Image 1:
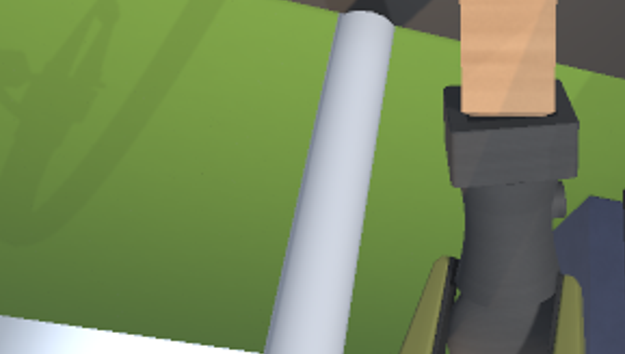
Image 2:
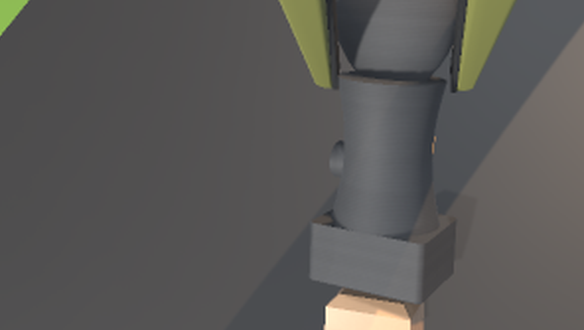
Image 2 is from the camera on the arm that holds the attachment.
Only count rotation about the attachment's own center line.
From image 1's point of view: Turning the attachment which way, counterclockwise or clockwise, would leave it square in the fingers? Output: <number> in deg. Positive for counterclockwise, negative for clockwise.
-24
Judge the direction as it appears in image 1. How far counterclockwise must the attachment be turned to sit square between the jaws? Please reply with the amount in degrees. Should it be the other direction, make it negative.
-24
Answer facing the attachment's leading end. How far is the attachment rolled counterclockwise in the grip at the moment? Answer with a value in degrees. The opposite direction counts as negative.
24
